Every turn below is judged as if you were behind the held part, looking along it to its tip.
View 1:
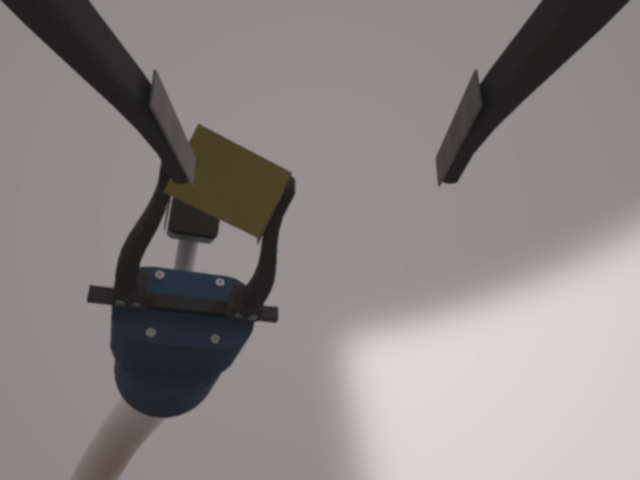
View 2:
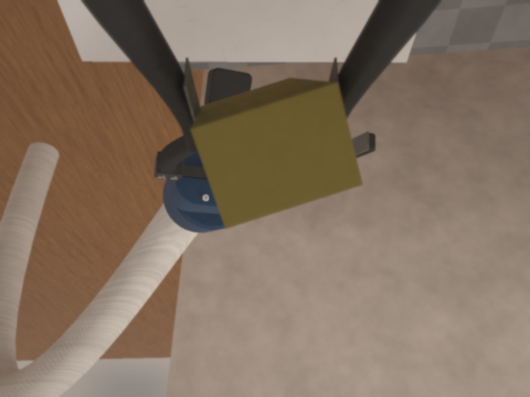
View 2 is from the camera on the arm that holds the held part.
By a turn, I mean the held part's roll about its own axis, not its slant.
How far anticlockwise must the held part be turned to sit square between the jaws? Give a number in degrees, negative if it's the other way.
-16.9

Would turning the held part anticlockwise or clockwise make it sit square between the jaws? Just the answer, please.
Clockwise
